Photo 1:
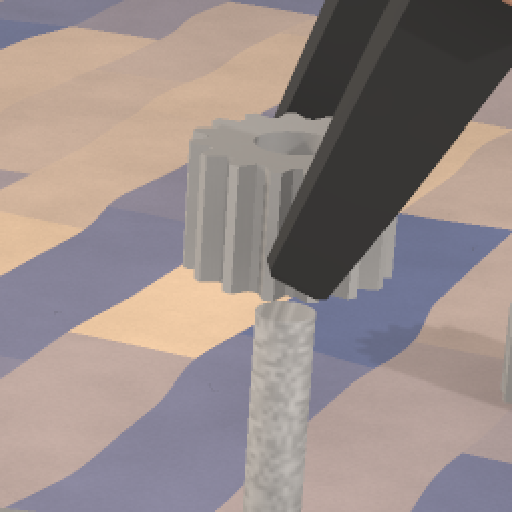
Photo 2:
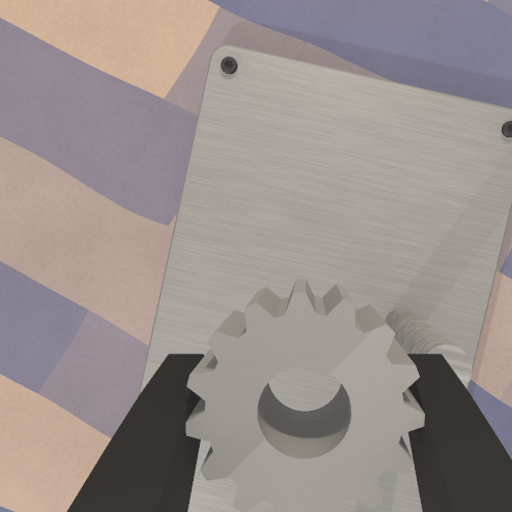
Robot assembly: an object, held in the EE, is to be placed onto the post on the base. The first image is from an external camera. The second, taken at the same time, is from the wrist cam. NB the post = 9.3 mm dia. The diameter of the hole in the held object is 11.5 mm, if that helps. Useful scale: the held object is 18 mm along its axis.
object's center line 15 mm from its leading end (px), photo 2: [304, 404]
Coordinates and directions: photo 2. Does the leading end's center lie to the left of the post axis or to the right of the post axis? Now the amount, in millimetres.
left, 25.7 mm
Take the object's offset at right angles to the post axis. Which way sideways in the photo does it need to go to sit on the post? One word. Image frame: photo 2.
right
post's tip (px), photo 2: [446, 369]
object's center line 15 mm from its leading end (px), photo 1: [293, 164]
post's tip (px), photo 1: [285, 311]
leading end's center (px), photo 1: [286, 267]
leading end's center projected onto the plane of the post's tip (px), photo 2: [305, 351]
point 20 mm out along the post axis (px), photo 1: [294, 185]
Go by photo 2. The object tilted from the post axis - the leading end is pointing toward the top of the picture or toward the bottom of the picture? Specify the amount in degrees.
0°
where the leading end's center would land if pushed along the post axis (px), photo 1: [279, 372]
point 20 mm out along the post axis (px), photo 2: [480, 403]
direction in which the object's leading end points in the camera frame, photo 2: [0.00, -0.05, 1.00]
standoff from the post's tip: 15.9 mm
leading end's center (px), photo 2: [305, 374]
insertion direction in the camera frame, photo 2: [0.00, -0.05, 1.00]
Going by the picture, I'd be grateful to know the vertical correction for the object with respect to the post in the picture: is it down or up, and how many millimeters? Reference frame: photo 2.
Down, 3.3 mm
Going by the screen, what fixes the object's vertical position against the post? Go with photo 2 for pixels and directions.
Bring it lower
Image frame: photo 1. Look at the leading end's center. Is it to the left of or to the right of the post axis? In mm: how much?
left, 0.3 mm
